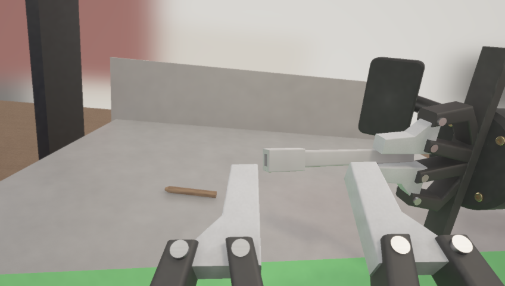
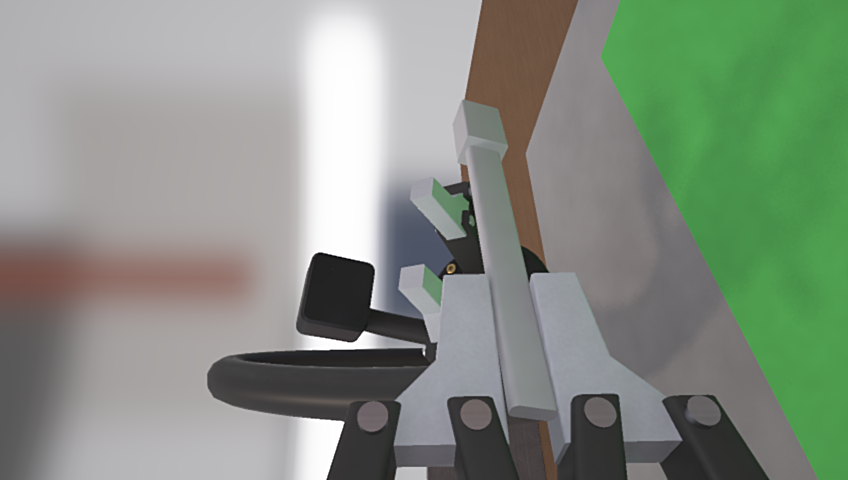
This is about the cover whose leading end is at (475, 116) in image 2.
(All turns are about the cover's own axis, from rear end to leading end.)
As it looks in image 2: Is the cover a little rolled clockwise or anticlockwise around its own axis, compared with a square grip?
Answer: clockwise

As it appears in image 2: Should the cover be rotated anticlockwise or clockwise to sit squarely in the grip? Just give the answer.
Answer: anticlockwise

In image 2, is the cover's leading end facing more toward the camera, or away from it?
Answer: away
